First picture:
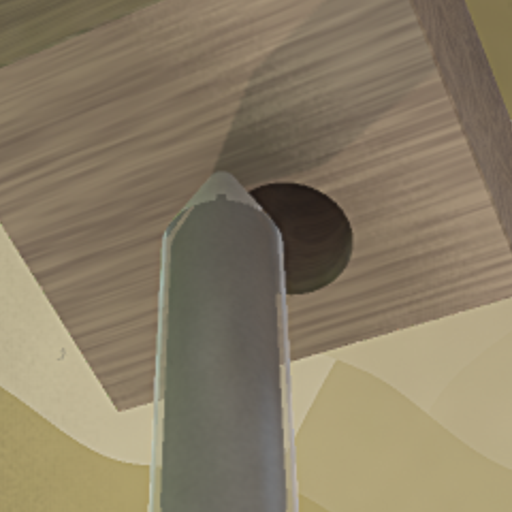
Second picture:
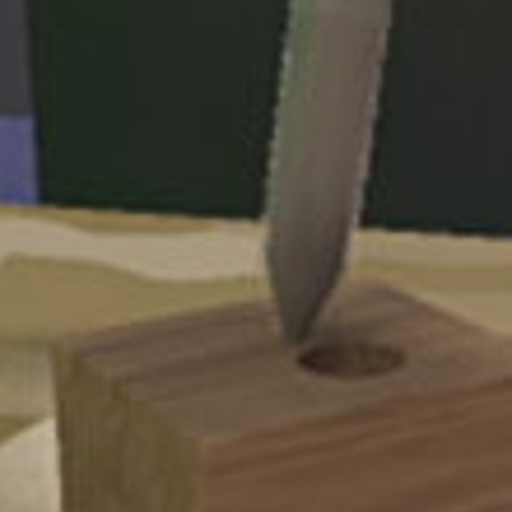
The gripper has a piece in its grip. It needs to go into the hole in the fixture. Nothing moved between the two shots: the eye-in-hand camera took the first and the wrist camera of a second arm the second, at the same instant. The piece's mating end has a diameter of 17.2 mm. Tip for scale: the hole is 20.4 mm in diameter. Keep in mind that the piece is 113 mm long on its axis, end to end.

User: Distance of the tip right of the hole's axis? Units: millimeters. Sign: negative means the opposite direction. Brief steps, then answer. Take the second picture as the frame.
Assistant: Tip at (293, 342), hole at (351, 359)
Gap along the axis ≈ 0.6 mm
Pushed straight in, it lands at (293, 345)
Its miss has a component of 58.1 px left
Scale that way ≈ 5.36 px/mm
Offset = 58.1 / 5.36 = 10.8 mm
=> -10.8
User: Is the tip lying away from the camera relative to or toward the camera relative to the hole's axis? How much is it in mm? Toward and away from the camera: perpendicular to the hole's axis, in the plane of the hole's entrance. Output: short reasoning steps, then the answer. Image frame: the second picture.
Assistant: The second picture: tip at (293, 342), hole at (351, 359)
The first picture: tip at (221, 183), hole at (287, 240)
Let g be the gap along the axis, d the offset away from the second picture's camera, and s the offset to the right in the second picture
s ≈ -10.8 mm
In the second picture it looks 3.4 mm out along the axis: 0.94 g + 0.33 d + 0.01 s = 3.4
In the first picture it looks -6.8 mm out along the axis: 0.53 g - 0.85 d - 0.04 s = -6.8
Solving: g = 0.6 mm, d = 8.9 mm
=> away, 8.9 mm
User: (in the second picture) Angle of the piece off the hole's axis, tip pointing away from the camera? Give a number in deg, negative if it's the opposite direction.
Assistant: 7
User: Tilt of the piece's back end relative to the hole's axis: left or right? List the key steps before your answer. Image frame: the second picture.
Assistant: Tip at (293, 342)
50 mm back along its center line: (329, 90)
If it were straight, that would be at (287, 80)
The difference has a component of 41.2 px right
At about 5.58 px/mm, that's 41.2 / 5.58 = 7.4 mm
Its back end leans asin(7.4 / 50) = 9° that way, so its tip points left
=> right
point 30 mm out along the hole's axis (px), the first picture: (266, 355)
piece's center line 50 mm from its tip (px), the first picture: (223, 427)
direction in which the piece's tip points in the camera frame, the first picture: [0.01, -0.66, 0.75]
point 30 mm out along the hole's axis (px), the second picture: (350, 201)
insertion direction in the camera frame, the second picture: [0.01, 0.95, 0.30]
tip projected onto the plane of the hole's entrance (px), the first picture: (222, 181)
